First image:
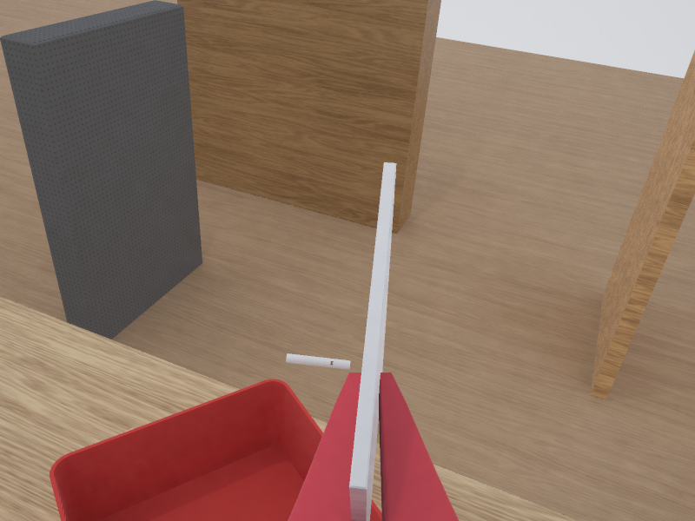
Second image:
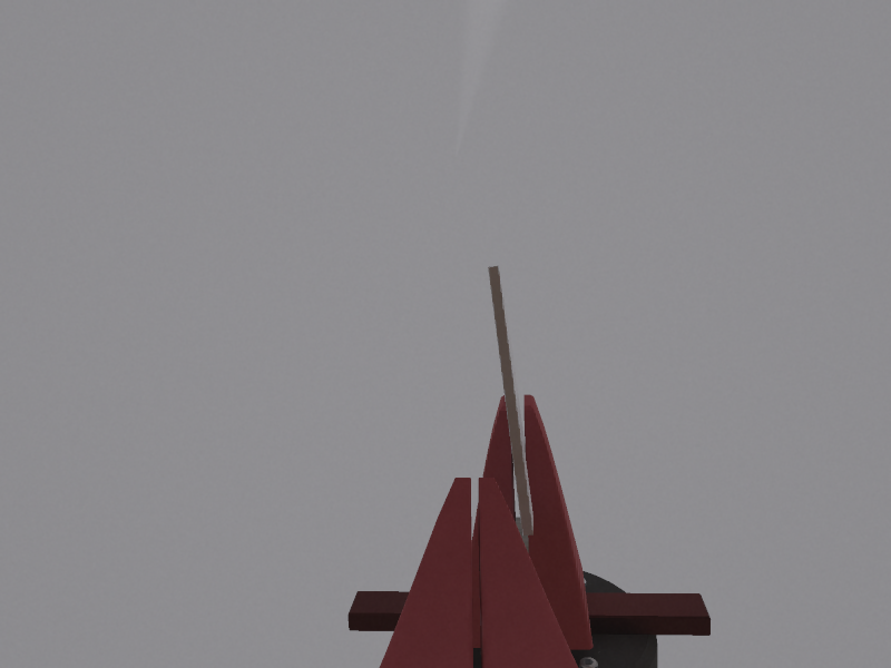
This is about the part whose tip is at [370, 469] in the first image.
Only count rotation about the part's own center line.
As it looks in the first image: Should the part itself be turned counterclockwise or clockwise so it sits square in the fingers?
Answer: Counterclockwise
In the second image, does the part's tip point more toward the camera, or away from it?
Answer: Toward
